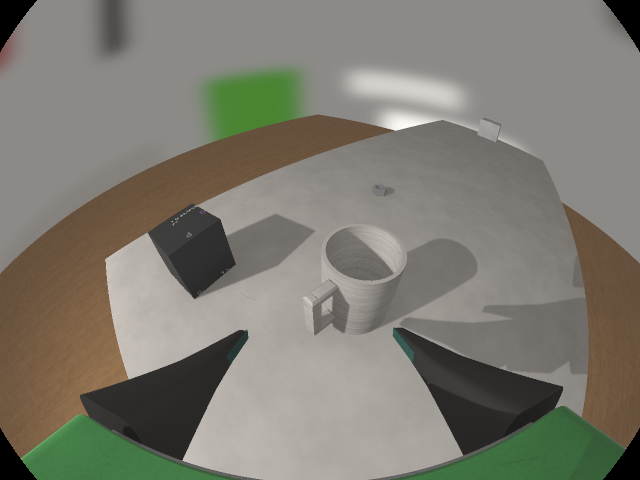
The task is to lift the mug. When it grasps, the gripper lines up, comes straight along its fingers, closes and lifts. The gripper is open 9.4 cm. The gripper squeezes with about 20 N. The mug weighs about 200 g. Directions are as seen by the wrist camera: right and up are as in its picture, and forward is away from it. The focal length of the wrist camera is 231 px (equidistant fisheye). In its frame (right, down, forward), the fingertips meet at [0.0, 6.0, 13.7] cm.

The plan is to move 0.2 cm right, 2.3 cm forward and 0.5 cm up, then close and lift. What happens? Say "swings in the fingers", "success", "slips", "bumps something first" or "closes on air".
closes on air

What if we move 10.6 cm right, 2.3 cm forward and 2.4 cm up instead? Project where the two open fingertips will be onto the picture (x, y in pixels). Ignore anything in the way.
[400, 290] and [494, 280]

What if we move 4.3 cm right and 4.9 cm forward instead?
[315, 313] and [421, 307]

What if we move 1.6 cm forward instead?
[254, 325] and [386, 323]

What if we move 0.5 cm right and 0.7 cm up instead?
[254, 324] and [400, 321]
